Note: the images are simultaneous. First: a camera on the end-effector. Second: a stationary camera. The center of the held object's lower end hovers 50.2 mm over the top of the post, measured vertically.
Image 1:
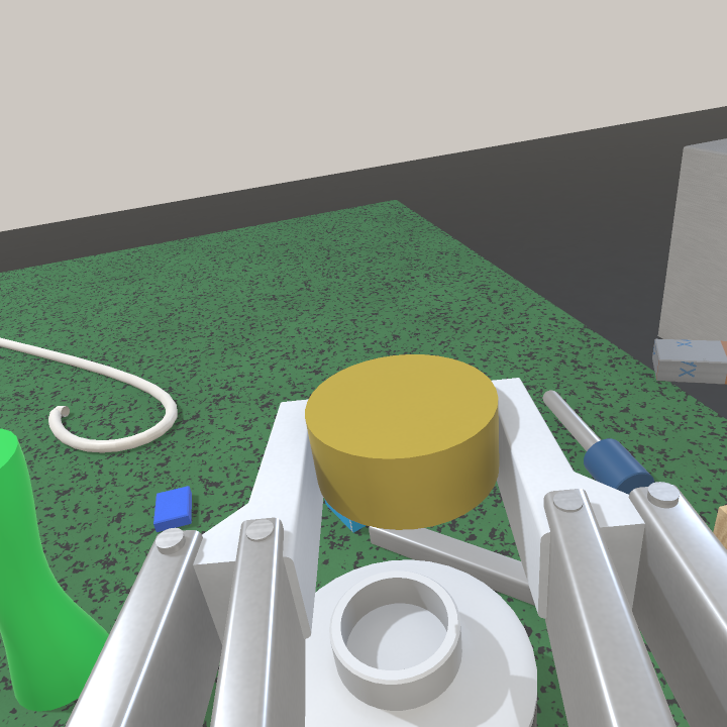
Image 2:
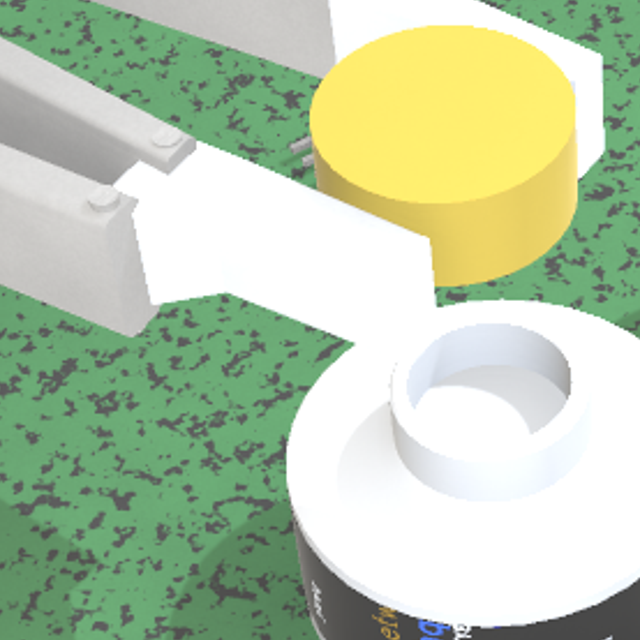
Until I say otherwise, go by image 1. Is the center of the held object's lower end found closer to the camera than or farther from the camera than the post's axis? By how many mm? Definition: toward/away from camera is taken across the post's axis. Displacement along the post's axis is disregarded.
farther, 0.3 mm

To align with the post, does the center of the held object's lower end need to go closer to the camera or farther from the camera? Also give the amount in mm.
closer, 0.3 mm

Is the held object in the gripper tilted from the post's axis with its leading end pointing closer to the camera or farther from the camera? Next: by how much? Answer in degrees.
closer, 1°

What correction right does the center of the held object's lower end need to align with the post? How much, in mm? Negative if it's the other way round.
-7.7

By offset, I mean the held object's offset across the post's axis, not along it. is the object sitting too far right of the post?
yes
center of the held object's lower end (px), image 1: [407, 466]
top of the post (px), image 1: [394, 620]
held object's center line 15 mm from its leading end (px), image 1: [401, 409]
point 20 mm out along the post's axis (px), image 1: [386, 566]
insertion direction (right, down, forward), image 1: [0.11, 0.87, 0.49]
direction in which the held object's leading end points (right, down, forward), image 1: [0.11, 0.87, 0.48]
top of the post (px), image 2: [489, 382]
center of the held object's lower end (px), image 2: [448, 195]
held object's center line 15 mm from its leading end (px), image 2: [443, 123]
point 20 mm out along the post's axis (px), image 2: [483, 300]
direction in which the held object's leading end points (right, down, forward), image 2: [0.04, 0.67, 0.74]
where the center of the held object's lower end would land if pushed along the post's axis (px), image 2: [467, 412]
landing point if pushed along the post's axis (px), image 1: [422, 616]
